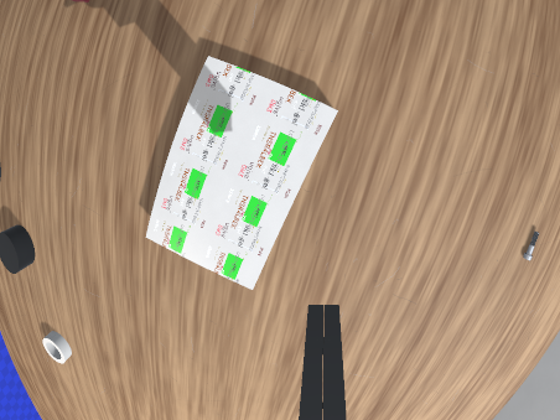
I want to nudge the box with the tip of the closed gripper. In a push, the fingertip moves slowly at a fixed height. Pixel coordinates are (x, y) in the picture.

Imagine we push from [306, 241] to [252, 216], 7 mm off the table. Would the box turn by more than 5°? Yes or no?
Yes
